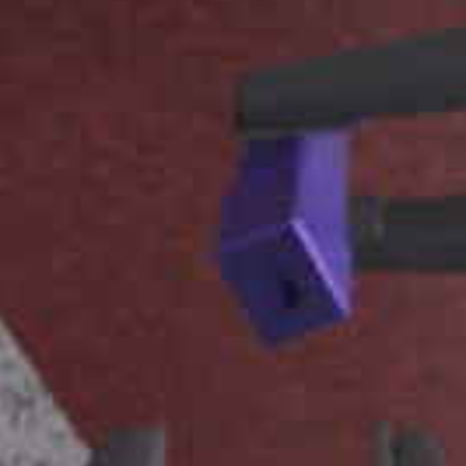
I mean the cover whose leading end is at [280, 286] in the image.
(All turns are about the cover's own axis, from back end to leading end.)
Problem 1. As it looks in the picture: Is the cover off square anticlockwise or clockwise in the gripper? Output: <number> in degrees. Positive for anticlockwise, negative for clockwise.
+18

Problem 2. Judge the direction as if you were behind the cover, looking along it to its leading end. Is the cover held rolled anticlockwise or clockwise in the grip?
clockwise

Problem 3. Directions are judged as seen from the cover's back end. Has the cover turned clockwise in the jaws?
yes

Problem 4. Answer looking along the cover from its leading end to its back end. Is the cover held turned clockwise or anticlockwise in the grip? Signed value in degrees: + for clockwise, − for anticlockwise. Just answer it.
-18
